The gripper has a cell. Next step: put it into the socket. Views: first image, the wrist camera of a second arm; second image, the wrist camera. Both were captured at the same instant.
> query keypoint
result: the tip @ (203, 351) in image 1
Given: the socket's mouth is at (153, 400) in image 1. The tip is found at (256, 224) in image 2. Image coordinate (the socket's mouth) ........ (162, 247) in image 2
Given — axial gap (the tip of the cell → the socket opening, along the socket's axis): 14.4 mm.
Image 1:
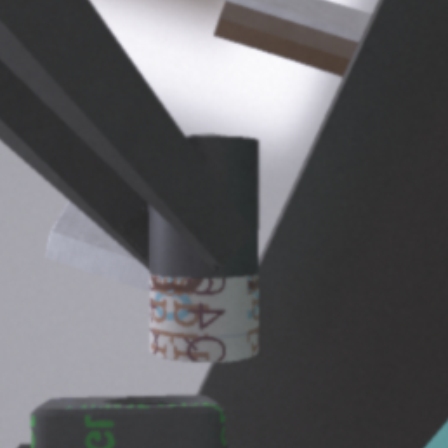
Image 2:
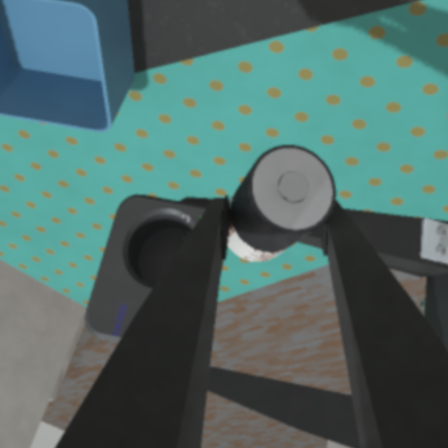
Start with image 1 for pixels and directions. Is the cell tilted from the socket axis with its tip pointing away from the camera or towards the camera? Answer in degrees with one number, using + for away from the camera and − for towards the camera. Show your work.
If it were straight, the cell would be seen about 90° from end-on
It's seen about 78° from end-on
Its tail end leans 90 - 78 = 12° towards the camera, so its tip points away from the camera
Final answer: 12
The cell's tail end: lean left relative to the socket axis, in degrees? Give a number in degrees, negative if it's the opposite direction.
-1
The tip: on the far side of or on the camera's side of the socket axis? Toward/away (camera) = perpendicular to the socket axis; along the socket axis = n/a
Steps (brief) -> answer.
Image 1: tip at (203, 351), socket at (153, 400)
Image 2: tip at (256, 224), socket at (162, 247)
Let g be the gap along the axis, d the offset away from image 1's camera, and s the offset to the right in image 1
s ≈ 13.8 mm
In image 1 it looks 11.6 mm out along the axis: 1.0 g + 0.08 d = 11.6
In image 2 it looks -13.7 mm out along the axis: 0.25 g + 0.77 d + 0.59 s = -13.7
Solving: g = 14.2 mm, d = -33.0 mm
Final answer: Camera's side
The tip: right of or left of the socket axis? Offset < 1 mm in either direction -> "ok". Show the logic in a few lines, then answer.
Tip at (203, 351), socket at (153, 400)
Gap along the axis ≈ 14.4 mm
Pushed straight in, it lands at (206, 411)
Its miss has a component of 51.8 px right
Scale that way ≈ 3.74 px/mm
Offset = 51.8 / 3.74 = 13.9 mm
Final answer: Right
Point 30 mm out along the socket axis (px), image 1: (150, 298)
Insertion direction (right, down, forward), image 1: [0.02, 0.99, -0.10]
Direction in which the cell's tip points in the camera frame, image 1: [0.02, 0.99, 0.11]
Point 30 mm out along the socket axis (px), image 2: (149, 228)
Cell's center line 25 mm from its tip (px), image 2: (272, 208)
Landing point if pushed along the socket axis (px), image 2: (256, 233)
